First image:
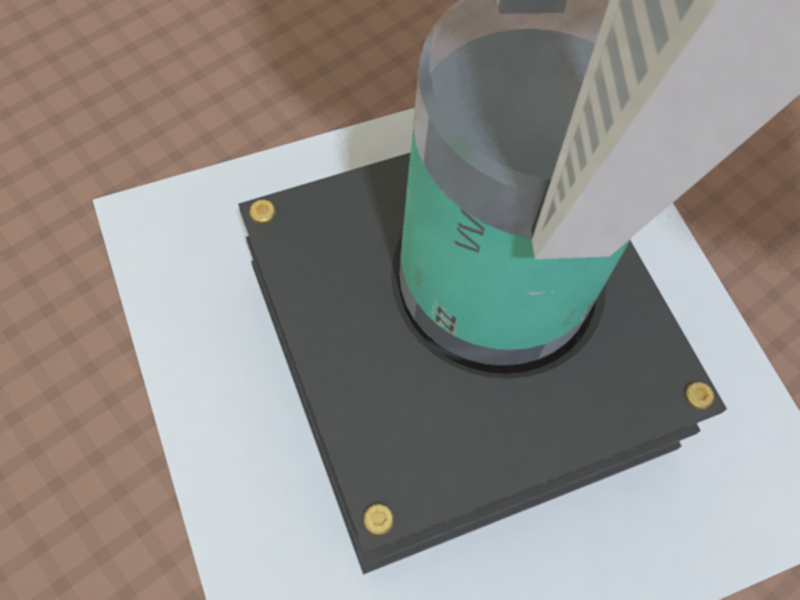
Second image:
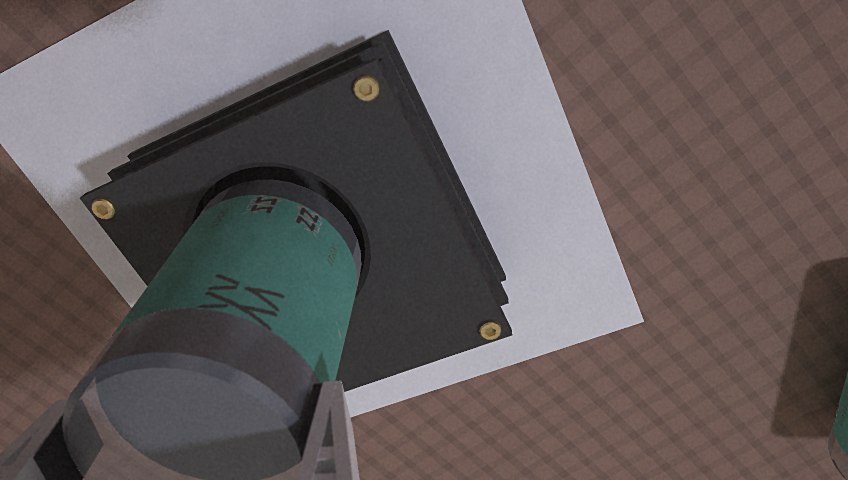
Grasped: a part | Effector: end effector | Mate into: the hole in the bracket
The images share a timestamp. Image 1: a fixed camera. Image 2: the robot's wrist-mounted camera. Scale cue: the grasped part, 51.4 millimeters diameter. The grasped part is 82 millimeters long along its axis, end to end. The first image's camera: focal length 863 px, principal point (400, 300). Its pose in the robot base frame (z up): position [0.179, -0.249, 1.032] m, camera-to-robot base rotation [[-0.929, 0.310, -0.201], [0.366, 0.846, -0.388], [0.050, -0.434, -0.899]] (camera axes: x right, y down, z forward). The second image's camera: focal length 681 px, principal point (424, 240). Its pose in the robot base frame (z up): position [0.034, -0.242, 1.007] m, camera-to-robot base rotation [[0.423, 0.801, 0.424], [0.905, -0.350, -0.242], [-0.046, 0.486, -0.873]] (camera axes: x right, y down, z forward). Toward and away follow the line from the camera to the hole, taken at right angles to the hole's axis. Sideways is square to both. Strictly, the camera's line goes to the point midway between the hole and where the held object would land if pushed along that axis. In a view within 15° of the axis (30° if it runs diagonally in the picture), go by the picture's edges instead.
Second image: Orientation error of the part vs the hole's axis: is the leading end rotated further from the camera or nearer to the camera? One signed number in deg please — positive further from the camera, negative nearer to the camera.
0
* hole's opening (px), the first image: (499, 277)
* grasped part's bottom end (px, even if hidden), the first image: (495, 278)
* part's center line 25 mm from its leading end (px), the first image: (510, 230)
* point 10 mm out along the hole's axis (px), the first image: (504, 259)
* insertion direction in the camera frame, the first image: [-0.05, 0.43, 0.90]
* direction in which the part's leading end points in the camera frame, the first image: [-0.04, 0.43, 0.90]
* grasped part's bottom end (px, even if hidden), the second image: (278, 253)
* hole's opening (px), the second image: (277, 249)
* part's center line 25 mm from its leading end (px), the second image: (258, 299)
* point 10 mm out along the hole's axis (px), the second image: (269, 266)
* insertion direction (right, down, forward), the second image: [0.05, -0.49, 0.87]
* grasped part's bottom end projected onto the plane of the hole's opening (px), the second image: (279, 252)
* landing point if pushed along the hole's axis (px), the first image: (495, 278)

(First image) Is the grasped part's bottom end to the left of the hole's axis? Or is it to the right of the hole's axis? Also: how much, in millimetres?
0.9 mm left

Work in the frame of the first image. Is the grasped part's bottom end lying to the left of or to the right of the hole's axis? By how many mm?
0.9 mm left
